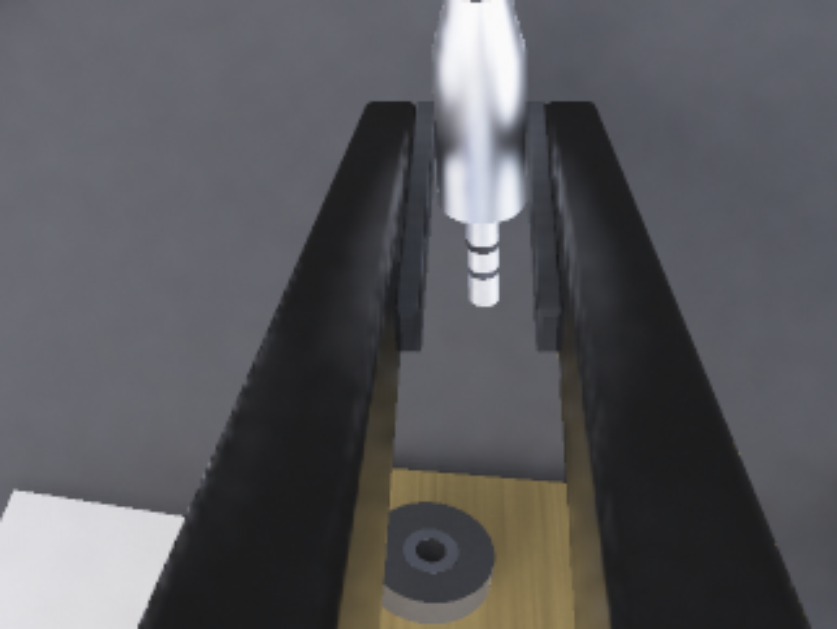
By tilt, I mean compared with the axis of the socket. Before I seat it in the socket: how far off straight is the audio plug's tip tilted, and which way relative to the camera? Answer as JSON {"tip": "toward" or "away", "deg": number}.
{"tip": "away", "deg": 3}
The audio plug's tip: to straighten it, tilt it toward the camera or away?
Toward, by 3°.
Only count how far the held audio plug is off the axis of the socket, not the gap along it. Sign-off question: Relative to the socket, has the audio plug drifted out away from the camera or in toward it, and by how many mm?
In toward the camera, 1 mm
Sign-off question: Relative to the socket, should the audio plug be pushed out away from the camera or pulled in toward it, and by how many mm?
Out away from the camera, 1 mm
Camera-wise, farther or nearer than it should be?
Nearer
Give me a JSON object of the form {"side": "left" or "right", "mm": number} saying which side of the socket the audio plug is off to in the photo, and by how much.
{"side": "right", "mm": 2}
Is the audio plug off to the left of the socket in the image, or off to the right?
It's off to the right.
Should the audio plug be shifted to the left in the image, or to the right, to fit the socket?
It should be shifted to the left.
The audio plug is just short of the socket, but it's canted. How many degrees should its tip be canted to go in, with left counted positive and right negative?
+8°
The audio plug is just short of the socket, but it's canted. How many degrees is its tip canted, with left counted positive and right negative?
-8°
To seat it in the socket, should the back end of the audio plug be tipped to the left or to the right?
right
